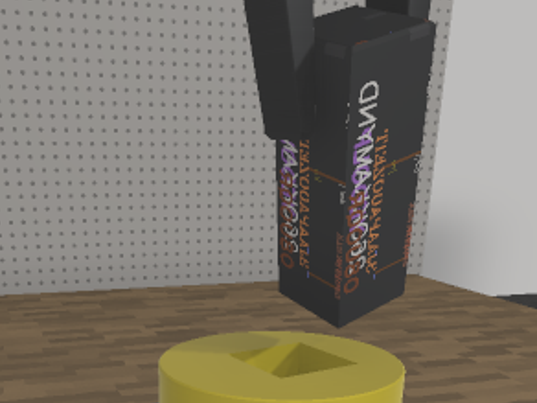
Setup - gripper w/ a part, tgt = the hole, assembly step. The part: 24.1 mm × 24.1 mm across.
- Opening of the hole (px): [291, 358]
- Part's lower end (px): [340, 295]
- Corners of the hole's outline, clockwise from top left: [226, 354], [299, 342], [358, 363], [280, 378]
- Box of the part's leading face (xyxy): [283, 266, 398, 329]
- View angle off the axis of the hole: 74°
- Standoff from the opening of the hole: 14.8 mm
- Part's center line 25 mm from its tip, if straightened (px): [347, 200]
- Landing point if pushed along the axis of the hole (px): [336, 347]

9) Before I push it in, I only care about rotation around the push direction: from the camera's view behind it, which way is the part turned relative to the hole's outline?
Counterclockwise

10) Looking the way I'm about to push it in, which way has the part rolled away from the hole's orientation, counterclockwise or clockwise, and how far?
Counterclockwise, 4°.

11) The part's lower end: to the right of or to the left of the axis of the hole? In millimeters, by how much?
Right, 12.2 mm

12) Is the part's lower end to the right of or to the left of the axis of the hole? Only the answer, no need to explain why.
Right

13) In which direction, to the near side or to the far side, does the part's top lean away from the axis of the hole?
Near side

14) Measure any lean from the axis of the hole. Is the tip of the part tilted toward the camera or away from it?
away

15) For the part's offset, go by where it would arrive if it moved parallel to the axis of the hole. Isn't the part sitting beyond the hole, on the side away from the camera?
Yes

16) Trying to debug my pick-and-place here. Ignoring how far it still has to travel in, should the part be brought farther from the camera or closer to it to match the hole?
Closer
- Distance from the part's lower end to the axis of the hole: 18.1 mm
